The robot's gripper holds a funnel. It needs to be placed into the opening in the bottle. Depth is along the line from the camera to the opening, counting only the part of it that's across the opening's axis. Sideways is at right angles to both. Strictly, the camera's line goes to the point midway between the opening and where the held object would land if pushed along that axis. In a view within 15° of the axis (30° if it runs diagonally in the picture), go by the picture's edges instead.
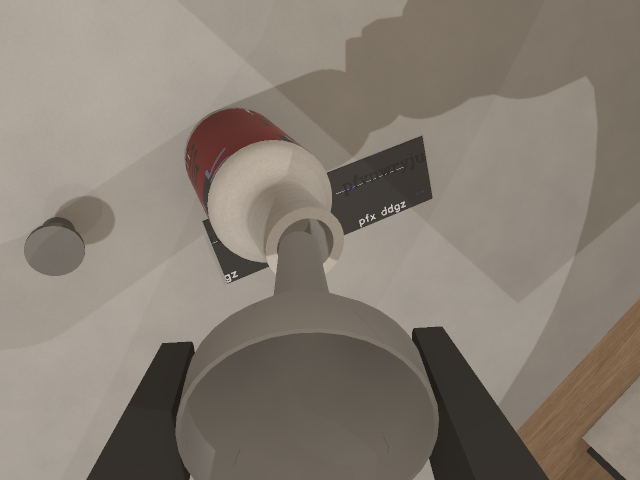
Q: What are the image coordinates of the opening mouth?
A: [305, 246]
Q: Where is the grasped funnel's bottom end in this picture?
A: [299, 249]
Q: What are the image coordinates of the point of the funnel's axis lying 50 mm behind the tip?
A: [305, 366]
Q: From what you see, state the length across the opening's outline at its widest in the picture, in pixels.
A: 60 px
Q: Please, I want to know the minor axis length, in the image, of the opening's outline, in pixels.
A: 51 px
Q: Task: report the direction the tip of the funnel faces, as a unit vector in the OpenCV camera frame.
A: [-0.06, -0.45, 0.89]
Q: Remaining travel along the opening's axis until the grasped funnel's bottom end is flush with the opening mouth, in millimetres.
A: 6.5 mm
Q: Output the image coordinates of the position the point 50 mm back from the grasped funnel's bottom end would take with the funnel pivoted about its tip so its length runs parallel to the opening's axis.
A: [376, 350]
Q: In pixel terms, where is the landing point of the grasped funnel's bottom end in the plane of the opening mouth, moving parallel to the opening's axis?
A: [292, 240]
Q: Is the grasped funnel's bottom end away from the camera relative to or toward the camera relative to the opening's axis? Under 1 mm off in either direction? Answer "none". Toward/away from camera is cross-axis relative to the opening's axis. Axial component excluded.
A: toward
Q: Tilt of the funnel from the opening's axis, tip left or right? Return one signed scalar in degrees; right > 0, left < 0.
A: 15
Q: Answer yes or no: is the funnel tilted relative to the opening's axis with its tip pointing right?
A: yes
